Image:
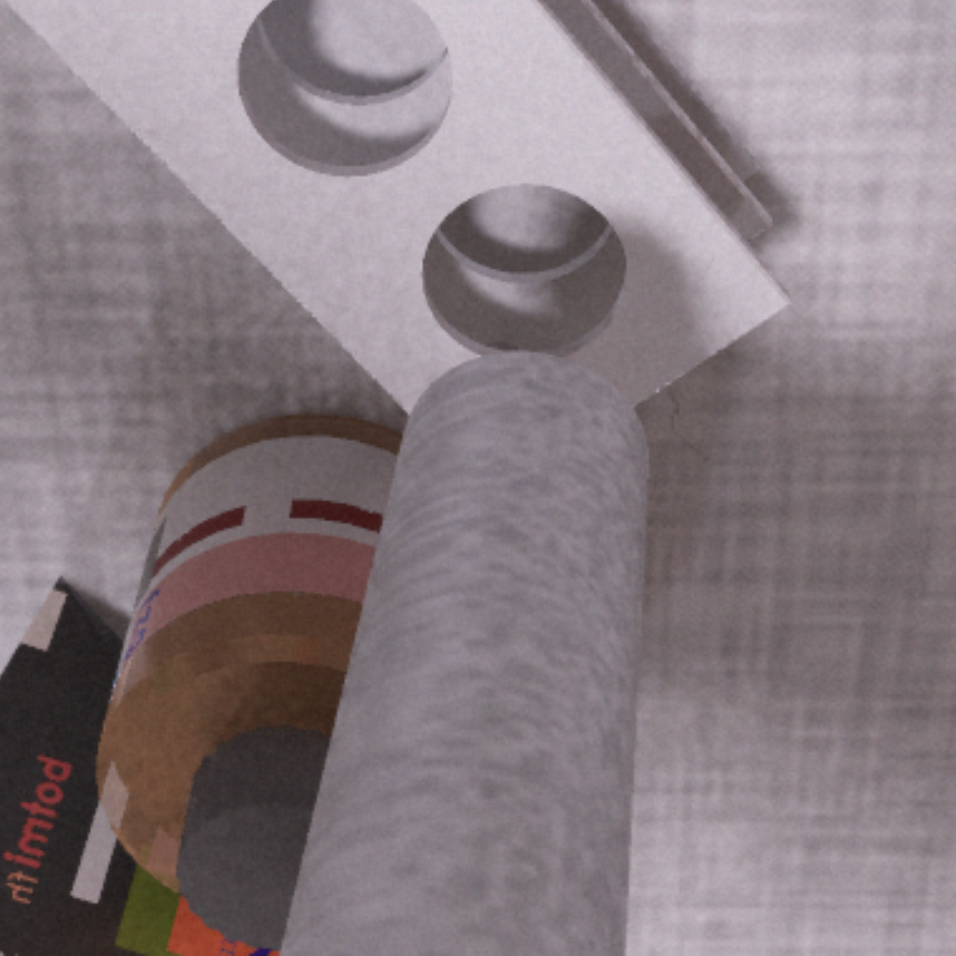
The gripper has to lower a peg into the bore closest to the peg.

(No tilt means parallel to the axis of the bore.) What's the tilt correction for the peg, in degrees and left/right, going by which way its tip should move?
5° left

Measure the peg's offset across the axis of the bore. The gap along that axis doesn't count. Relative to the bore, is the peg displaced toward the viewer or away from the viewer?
Toward the viewer

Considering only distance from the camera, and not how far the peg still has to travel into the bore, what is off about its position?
It is too close to the camera

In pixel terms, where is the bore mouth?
(524, 276)

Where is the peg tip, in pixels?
(525, 456)

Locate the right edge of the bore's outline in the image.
(627, 274)

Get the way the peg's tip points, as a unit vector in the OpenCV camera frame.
[0.13, -0.52, 0.85]

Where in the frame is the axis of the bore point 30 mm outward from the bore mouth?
(527, 436)

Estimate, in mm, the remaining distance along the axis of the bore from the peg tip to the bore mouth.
44 mm

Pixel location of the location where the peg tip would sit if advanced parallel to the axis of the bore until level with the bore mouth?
(521, 215)

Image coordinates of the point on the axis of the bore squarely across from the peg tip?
(528, 525)
